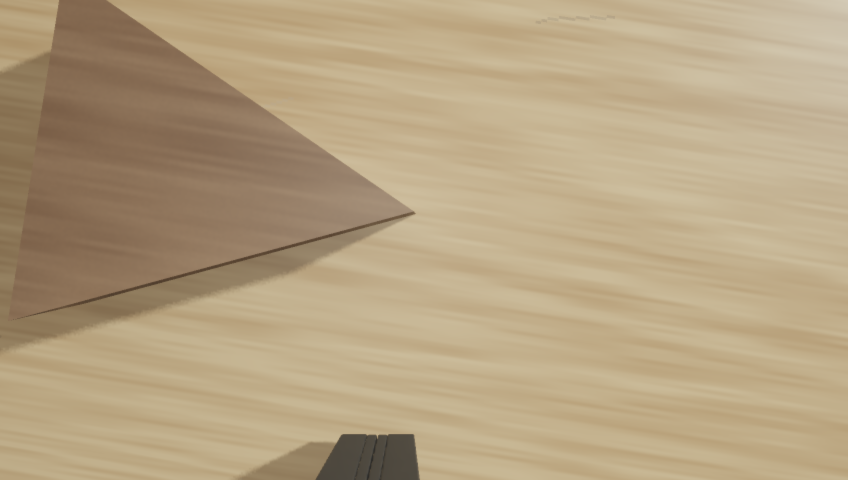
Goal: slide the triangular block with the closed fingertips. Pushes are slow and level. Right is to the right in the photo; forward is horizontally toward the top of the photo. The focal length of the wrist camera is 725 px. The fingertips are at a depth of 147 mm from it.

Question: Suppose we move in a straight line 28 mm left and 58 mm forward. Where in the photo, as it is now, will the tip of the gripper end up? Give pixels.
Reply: (236, 178)

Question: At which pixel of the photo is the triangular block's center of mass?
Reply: (188, 174)

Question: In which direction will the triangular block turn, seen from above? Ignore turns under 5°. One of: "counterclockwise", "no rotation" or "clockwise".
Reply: counterclockwise

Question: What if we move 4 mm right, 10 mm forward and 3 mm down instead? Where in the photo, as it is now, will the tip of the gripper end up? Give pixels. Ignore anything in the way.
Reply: (398, 413)

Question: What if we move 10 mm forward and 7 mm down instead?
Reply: (379, 408)

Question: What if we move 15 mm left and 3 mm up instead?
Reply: (301, 470)

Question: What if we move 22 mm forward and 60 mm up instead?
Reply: (344, 453)
